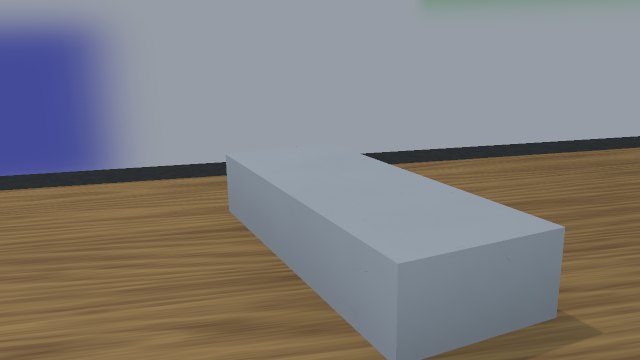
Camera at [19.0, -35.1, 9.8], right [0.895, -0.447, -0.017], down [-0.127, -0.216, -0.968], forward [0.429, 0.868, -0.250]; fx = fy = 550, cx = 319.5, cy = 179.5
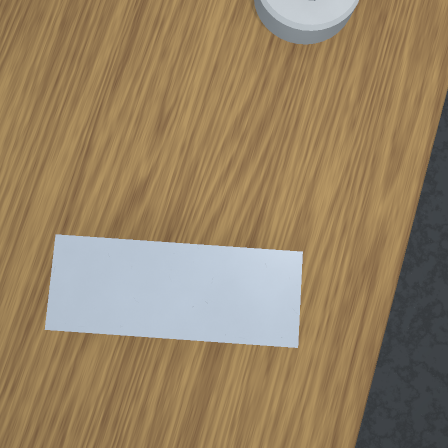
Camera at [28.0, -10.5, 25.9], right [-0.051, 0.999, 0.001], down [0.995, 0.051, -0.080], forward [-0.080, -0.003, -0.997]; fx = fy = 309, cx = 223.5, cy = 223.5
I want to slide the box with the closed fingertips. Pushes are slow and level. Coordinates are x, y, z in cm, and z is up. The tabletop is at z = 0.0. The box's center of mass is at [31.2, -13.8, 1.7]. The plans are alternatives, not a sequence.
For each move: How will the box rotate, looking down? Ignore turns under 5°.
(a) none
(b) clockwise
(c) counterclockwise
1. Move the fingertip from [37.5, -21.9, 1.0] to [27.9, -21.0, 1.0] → b
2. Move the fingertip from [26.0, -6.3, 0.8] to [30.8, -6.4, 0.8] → b
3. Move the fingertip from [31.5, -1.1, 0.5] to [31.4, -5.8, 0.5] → a
